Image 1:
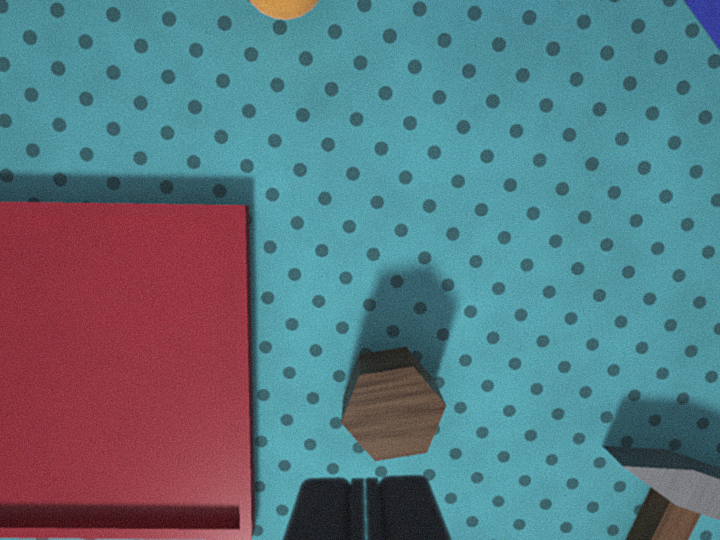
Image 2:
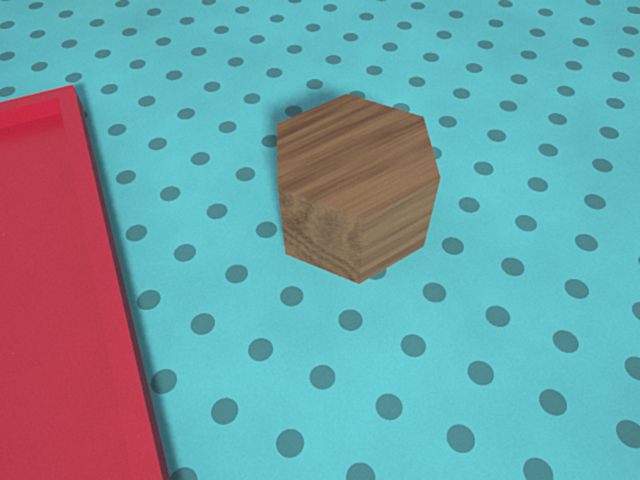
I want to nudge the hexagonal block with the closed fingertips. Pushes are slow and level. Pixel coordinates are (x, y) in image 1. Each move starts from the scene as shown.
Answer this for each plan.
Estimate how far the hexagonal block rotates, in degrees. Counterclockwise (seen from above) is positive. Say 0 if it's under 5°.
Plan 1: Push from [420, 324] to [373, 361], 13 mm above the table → 20
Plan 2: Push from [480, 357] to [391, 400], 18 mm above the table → 0
